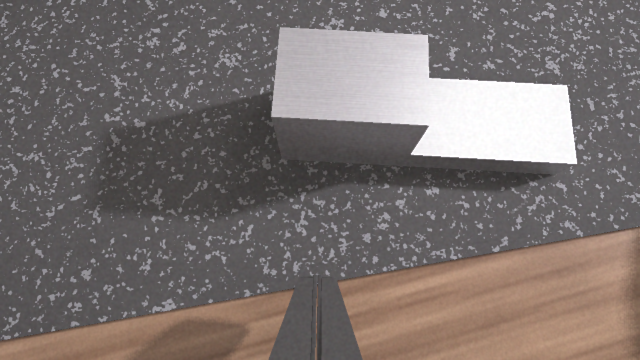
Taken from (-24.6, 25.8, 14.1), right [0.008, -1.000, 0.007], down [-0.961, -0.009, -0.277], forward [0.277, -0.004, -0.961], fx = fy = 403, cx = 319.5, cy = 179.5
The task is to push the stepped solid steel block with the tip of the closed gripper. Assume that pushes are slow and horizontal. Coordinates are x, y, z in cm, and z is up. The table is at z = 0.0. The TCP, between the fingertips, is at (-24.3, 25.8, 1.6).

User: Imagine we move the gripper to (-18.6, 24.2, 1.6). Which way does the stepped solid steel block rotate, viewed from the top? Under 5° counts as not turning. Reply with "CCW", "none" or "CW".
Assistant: CW

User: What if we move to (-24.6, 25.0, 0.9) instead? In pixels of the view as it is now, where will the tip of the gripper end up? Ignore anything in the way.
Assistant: (340, 296)

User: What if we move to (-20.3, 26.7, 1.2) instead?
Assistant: (290, 162)

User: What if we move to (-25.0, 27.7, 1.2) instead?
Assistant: (254, 308)

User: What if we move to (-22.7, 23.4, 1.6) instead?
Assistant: (392, 233)

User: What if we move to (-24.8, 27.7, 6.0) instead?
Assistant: (216, 306)

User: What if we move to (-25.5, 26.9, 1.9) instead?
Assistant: (275, 328)
